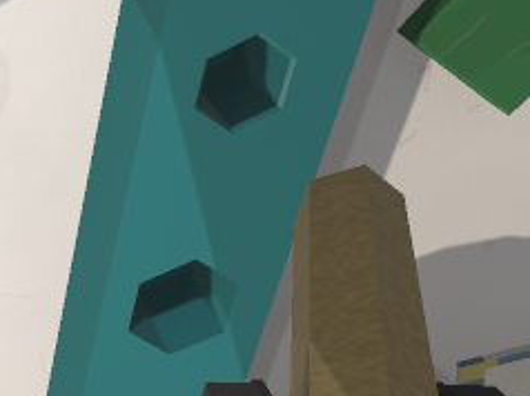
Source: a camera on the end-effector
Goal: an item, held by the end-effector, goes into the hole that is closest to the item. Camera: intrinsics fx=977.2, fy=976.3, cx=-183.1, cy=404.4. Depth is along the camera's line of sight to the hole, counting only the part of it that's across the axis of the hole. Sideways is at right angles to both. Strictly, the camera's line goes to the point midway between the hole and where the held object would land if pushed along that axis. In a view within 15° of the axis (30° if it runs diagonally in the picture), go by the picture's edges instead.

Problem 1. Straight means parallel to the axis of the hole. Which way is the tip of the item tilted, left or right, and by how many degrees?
Right, 14 degrees
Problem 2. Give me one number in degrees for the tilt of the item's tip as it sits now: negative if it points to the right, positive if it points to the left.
-14°
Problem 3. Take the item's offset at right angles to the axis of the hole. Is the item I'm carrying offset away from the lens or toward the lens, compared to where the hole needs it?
It's offset away from the lens.
